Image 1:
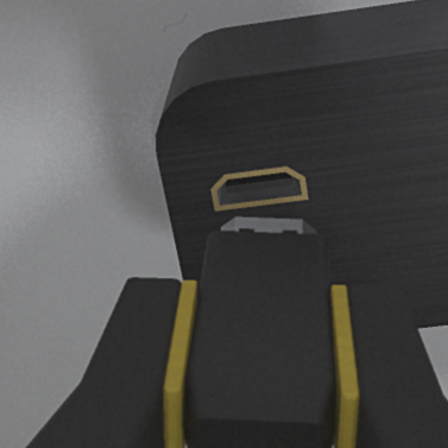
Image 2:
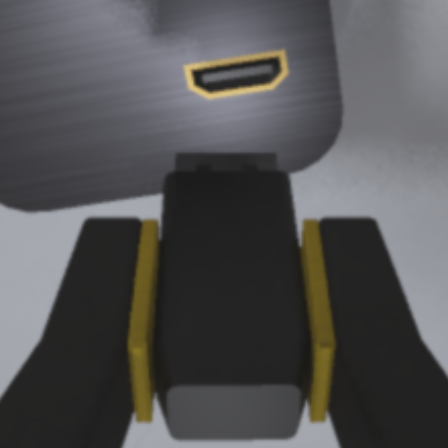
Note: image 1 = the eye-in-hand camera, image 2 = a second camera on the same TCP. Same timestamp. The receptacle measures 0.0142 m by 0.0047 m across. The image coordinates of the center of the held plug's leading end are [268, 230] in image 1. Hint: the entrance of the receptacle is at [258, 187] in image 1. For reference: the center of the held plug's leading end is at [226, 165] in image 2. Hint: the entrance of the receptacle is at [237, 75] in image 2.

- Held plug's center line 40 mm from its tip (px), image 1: [259, 408]
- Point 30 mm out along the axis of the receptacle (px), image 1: [254, 282]
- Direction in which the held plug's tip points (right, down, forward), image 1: [0.05, -0.39, 0.92]
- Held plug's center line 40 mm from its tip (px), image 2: [232, 366]
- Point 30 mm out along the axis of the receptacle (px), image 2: [240, 177]
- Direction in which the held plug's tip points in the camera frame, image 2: [-0.01, -0.62, 0.79]
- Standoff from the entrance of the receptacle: 21.4 mm
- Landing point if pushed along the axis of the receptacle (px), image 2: [225, 95]
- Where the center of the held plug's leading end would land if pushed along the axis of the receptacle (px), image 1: [269, 169]
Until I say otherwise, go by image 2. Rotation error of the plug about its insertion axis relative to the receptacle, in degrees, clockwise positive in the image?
+10
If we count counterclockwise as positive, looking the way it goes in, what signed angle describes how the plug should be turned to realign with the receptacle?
10°
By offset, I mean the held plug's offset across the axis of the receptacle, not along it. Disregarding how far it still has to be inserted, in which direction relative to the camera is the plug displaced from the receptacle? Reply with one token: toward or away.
away
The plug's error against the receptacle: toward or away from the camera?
Away
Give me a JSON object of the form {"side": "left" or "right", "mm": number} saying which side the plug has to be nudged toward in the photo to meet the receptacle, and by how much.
{"side": "right", "mm": 1.9}
